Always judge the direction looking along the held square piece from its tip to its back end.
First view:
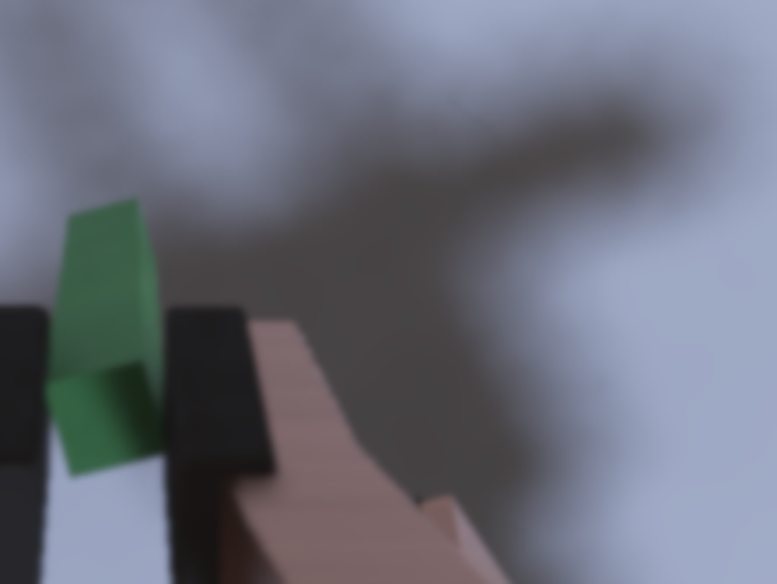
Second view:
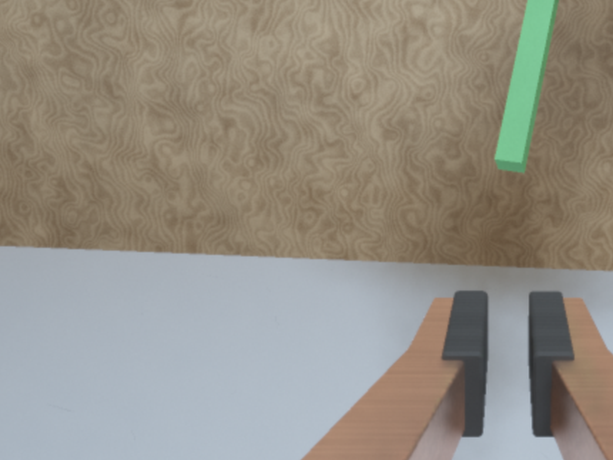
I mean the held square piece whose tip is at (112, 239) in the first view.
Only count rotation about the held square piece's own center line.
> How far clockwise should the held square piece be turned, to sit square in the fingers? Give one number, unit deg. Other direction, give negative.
-15
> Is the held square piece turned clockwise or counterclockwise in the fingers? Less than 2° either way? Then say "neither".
Clockwise
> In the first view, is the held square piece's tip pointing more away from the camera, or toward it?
Away
